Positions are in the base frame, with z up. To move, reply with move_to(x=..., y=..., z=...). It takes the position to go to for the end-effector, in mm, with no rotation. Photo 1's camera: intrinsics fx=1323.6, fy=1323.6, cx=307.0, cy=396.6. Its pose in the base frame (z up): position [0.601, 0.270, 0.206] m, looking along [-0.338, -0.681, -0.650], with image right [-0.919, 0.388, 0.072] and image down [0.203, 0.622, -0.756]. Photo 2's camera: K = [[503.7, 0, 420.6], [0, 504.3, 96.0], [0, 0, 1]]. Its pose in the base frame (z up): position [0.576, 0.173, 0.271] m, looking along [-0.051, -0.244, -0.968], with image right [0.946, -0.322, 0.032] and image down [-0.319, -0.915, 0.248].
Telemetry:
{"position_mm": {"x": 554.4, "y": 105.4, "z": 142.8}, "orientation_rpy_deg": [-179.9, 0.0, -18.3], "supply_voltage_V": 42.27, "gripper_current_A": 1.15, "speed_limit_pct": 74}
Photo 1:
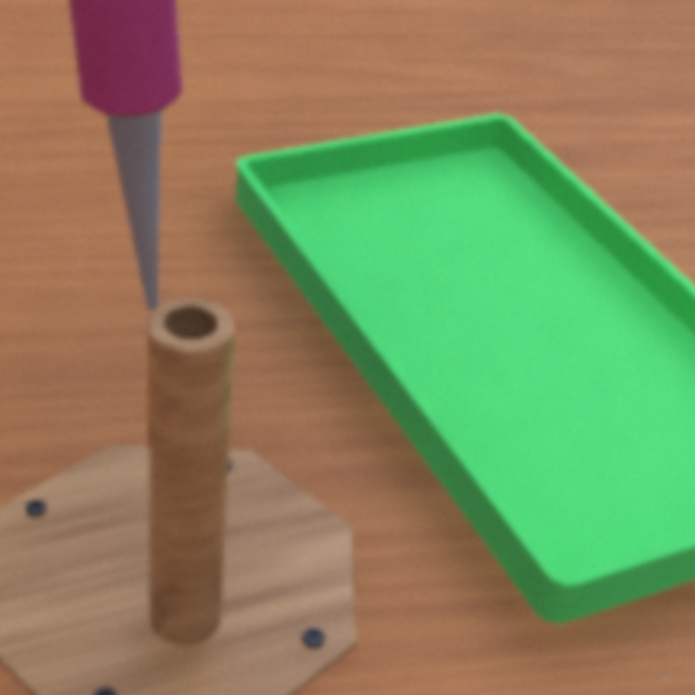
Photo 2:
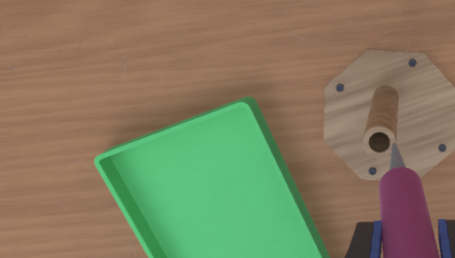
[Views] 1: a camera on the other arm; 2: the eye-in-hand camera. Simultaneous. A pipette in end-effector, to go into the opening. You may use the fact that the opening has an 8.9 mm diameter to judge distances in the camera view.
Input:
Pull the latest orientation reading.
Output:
[-179.9, 0.0, -18.3]
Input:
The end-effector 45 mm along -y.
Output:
move_to(x=554.4, y=60.4, z=142.8)
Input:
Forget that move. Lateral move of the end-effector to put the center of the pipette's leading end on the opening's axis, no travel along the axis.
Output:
move_to(x=548.6, y=107.4, z=142.8)
